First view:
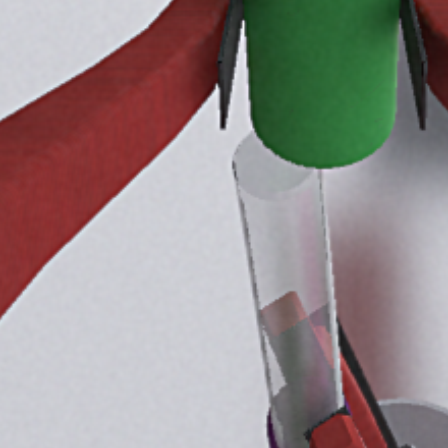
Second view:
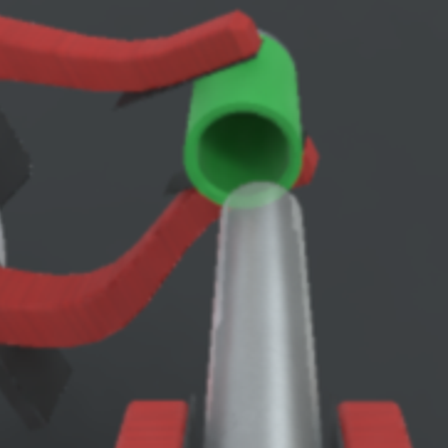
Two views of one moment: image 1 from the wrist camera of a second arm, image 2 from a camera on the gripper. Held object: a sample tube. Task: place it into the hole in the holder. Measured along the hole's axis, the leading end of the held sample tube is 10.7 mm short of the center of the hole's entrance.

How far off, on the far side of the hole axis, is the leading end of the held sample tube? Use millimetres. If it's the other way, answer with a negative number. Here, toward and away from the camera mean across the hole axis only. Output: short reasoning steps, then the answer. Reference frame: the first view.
The first view: leading end at (276, 155), hole at (322, 106)
The second view: leading end at (261, 215), hole at (243, 156)
Let g be the gap along the axis, d the offset away from the first view's camera, and s the offset to the right in the first view
s ≈ -7.2 mm
In the first view it looks 7.1 mm out along the axis: 0.68 g - 0.73 d - 0.03 s = 7.1
In the second view it looks 3.5 mm across the axis (right is positive): 0.91 d - 0.42 s = 3.5
Solving: g = 10.7 mm, d = 0.5 mm
Final answer: 0.5
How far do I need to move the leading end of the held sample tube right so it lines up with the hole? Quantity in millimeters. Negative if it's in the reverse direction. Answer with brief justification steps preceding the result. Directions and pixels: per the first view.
Leading end at (276, 155), hole at (322, 106)
Gap along the axis ≈ 10.7 mm
Pushed straight in, it lands at (274, 104)
Its miss has a component of 47.8 px left
Scale that way ≈ 6.65 px/mm
Offset = 47.8 / 6.65 = 7.2 mm
Final answer: 7.2
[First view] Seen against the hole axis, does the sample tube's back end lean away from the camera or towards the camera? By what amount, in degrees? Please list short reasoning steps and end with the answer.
Leading end at (276, 155)
50 mm back along its center line: (299, 343)
If it were straight, that would be at (285, 351)
The difference has a component of 6.5 px away from the camera
At about 5.78 px/mm, that's 6.5 / 5.78 = 1.1 mm
Its back end leans asin(1.1 / 50) = 1° that way, so its leading end points towards the camera
Final answer: 1° away
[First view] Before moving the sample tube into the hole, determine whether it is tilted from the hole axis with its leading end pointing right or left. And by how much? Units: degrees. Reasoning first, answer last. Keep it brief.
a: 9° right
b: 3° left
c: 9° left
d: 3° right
Leading end at (276, 155)
50 mm back along its center line: (299, 343)
If it were straight, that would be at (285, 351)
The difference has a component of 13.9 px right
At about 5.48 px/mm, that's 13.9 / 5.48 = 2.5 mm
Its back end leans asin(2.5 / 50) = 3° that way, so its leading end points left
Final answer: b
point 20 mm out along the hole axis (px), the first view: (323, 198)
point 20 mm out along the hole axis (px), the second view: (241, 209)
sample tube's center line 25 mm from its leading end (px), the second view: (261, 286)
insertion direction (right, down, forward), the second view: [0.04, -0.46, 0.88]
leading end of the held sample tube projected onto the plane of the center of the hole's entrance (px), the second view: (261, 187)
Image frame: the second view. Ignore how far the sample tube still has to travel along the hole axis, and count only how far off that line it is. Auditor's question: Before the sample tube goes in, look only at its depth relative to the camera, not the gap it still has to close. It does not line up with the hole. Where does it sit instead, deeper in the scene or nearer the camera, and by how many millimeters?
Deeper in the scene, 6.4 mm
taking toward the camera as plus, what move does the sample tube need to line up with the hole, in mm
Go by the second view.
+6.4 mm
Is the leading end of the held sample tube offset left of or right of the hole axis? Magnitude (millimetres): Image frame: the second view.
3.4 mm right
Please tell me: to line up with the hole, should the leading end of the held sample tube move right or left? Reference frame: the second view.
left
